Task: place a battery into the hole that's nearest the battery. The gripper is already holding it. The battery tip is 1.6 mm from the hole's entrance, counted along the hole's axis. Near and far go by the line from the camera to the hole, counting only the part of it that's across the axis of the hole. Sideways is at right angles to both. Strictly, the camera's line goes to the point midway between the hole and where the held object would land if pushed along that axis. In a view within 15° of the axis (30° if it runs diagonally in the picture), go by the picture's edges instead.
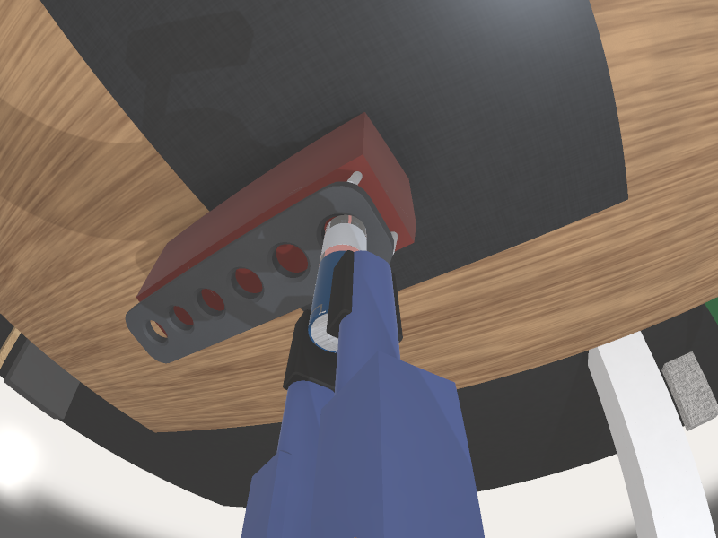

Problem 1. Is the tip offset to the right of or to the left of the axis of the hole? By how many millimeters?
right, 1.4 mm
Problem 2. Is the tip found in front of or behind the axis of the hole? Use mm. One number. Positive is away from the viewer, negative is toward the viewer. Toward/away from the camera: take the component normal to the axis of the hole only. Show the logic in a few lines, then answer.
Tip at (345, 232), hole at (340, 236)
Gap along the axis ≈ 1.6 mm
Pushed straight in, it lands at (346, 231)
Its miss has a component of 7.8 px toward the viewer
Scale that way ≈ 1.98 px/mm
Offset = 7.8 / 1.98 = 3.9 mm
=> -3.9
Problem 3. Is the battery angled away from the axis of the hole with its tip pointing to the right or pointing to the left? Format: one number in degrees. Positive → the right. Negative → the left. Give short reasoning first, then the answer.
Tip at (345, 232)
10 mm back along its center line: (344, 244)
If it were straight, that would be at (341, 242)
The difference has a component of 4.3 px to the right
At about 2.36 px/mm, that's 4.3 / 2.36 = 1.8 mm
Its rear end leans asin(1.8 / 10) = 10° that way, so its tip points to the left
=> -10
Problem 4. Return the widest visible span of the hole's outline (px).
41 px
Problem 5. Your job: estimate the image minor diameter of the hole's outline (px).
37 px
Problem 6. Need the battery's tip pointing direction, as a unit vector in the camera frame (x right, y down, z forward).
[0.01, -0.53, 0.85]
